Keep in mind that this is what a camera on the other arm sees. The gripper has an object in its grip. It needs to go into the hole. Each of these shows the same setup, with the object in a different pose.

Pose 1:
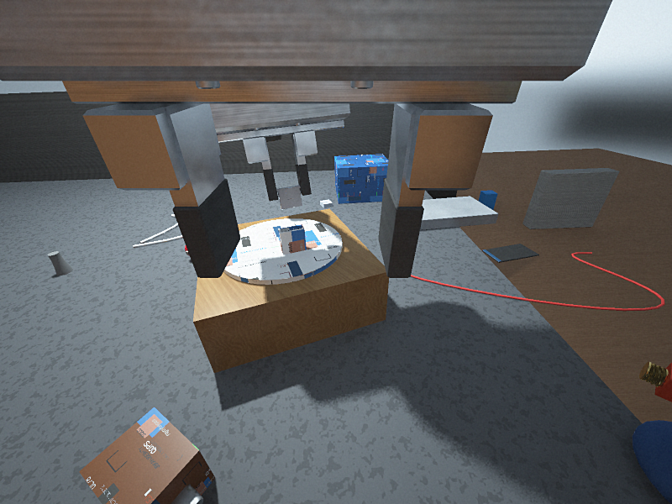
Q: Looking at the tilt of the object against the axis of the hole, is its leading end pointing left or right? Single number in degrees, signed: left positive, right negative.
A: -3
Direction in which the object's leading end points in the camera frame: [0.13, 0.93, 0.35]

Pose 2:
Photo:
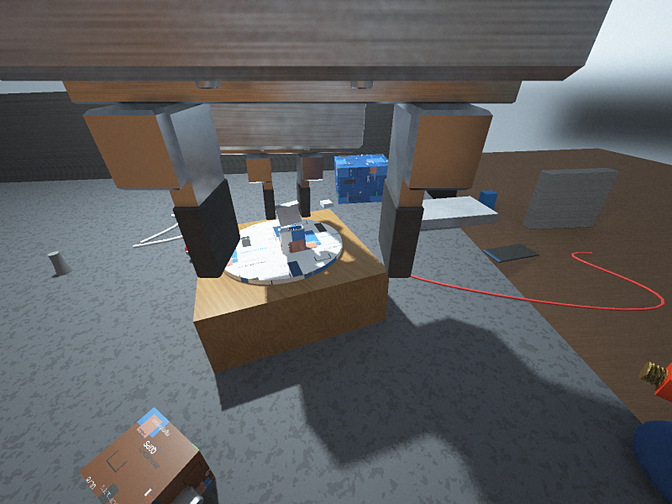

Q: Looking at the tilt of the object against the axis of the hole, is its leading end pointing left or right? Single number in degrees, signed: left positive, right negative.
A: -6
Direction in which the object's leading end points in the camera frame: [0.13, 0.83, 0.54]

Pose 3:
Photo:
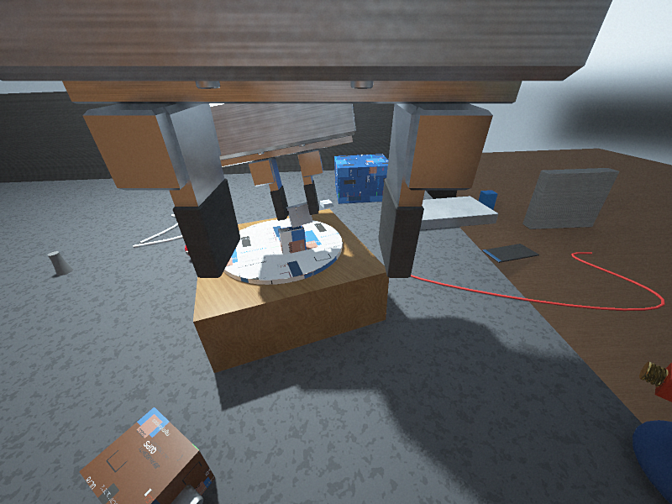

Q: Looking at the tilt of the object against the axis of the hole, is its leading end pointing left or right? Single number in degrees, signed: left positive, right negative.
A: -7
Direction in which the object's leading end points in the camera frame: [0.17, 0.91, 0.39]

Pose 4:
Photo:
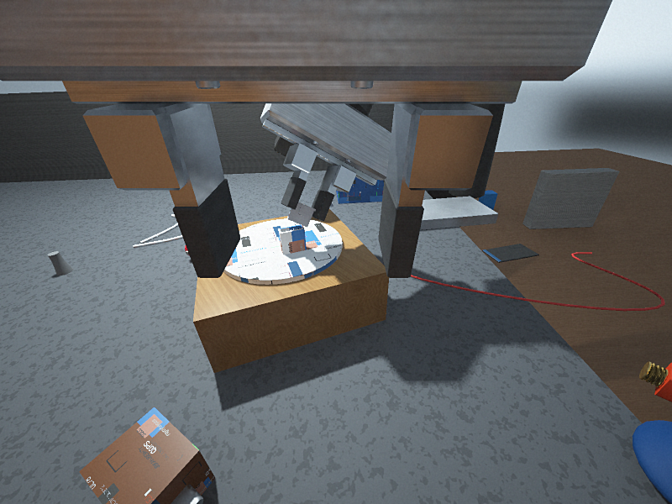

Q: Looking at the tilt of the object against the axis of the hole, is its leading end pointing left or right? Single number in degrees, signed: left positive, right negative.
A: +28
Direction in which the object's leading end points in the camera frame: [-0.39, 0.92, 0.10]

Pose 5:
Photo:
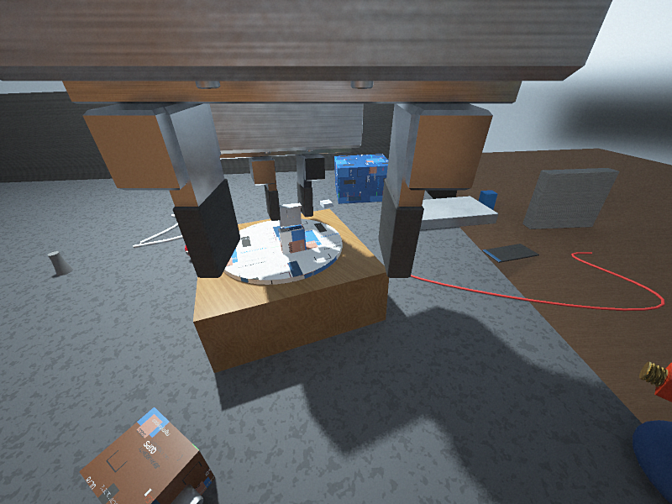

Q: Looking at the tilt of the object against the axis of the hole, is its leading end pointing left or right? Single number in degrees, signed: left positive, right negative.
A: +3
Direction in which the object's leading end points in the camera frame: [-0.01, 0.88, 0.48]
